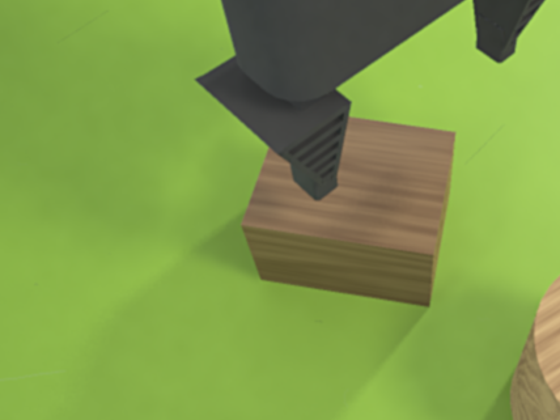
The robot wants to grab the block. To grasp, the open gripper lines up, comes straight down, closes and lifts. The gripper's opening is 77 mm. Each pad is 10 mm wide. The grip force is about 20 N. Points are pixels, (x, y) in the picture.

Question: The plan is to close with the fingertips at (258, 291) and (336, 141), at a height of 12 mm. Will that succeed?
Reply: Yes
